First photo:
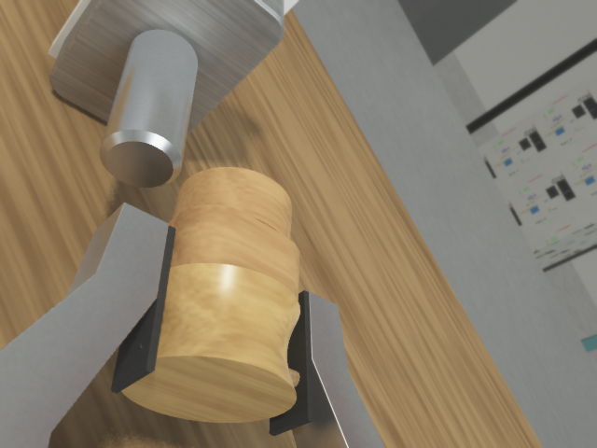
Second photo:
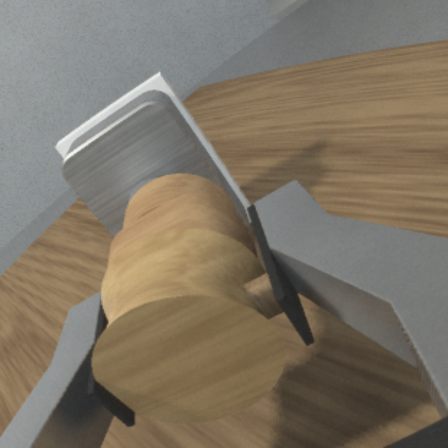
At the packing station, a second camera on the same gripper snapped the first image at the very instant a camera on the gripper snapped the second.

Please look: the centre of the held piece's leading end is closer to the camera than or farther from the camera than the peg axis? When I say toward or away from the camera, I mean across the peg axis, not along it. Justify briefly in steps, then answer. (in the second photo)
The second photo: leading end at (180, 223), peg at (155, 273)
The first photo: leading end at (235, 205), peg at (140, 165)
Let g be the gap along the axis, d the offset away from the second photo's camera, and s the offset to the right in the second photo
s ≈ 6.9 mm
In the second photo it looks -12.4 mm out along the axis: 0.57 g + 0.82 d - 0.03 s = -12.4
In the first photo it looks 23.7 mm across the axis (right is positive): -0.82 d + 0.57 s = 23.7
Solving: g = 13.3 mm, d = -24.1 mm
Final answer: closer
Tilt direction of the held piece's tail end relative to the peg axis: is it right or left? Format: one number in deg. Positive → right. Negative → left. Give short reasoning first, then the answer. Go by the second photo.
Leading end at (180, 223)
30 mm back along its center line: (185, 304)
If it were straight, that would be at (185, 297)
The difference has a component of 0.2 px right
At about 5.08 px/mm, that's 0.2 / 5.08 = 0.0 mm
Its tail end leans asin(0.0 / 30) = 0° that way
Final answer: 0
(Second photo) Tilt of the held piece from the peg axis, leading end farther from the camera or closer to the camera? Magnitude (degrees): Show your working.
Leading end at (180, 223)
30 mm back along its center line: (185, 304)
If it were straight, that would be at (185, 297)
The difference has a component of 7.7 px farther from the camera
At about 4.01 px/mm, that's 7.7 / 4.01 = 1.9 mm
Its tail end leans asin(1.9 / 30) = 4° that way, so its leading end points closer to the camera
Final answer: closer, 4°
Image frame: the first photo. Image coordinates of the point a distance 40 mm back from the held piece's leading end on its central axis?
(212, 360)
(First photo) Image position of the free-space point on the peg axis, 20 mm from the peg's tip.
(126, 226)
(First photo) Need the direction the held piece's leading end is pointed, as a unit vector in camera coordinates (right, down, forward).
[0.04, -0.79, 0.62]
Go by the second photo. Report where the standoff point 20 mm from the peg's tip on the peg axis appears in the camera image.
(154, 316)
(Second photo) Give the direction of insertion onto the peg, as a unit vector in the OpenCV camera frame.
[-0.02, -0.55, 0.84]
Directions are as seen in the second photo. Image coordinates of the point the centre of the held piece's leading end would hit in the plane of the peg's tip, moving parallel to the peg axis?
(178, 199)
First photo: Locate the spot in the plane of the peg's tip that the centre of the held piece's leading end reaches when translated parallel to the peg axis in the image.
(237, 166)
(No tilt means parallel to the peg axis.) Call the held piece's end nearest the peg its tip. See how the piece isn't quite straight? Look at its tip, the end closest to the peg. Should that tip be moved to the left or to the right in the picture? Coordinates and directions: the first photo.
Left
